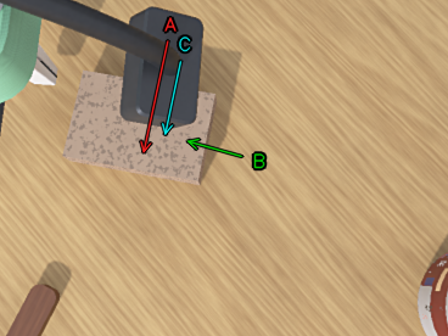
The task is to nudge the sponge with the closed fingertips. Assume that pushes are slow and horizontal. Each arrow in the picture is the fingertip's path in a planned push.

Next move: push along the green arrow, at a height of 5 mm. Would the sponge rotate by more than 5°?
No

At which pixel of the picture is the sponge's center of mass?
(141, 128)

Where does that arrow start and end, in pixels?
From (241, 156) to (188, 141)
